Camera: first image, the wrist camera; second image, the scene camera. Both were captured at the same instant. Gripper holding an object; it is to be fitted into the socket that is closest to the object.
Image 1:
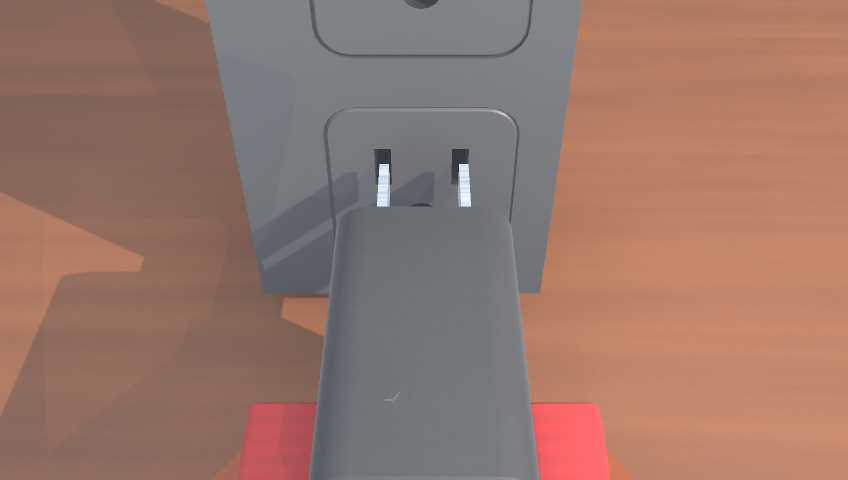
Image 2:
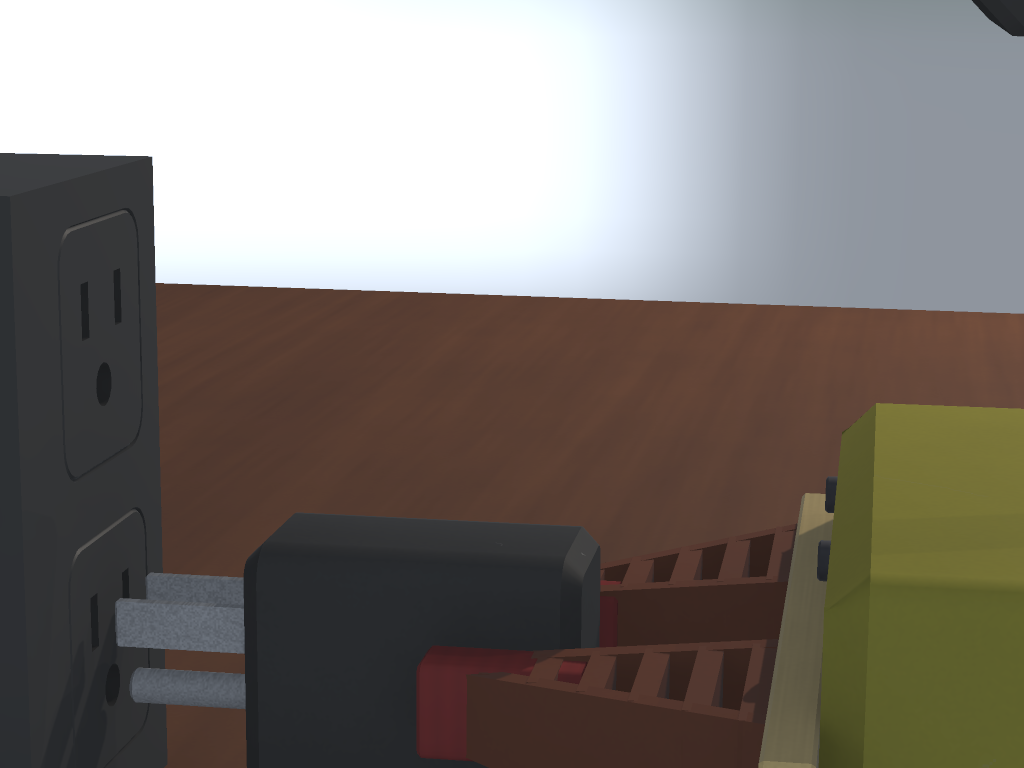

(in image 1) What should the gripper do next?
It's lined up and straight, so slide it straight in.
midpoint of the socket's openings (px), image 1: [421, 190]
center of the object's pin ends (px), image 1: [424, 201]
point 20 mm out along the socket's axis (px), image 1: [421, 276]
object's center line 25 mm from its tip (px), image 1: [424, 315]
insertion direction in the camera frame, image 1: [0.00, -0.69, 0.72]
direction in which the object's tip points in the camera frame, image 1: [0.00, -0.69, 0.72]
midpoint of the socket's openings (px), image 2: [111, 644]
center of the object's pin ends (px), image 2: [132, 644]
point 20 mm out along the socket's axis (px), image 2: [251, 652]
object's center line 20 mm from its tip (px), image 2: [273, 652]
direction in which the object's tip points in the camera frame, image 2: [-0.99, -0.04, 0.16]
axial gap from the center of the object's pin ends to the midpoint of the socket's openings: 2.9 mm
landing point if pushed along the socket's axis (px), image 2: [112, 642]
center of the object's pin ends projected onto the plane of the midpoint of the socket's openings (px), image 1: [424, 190]
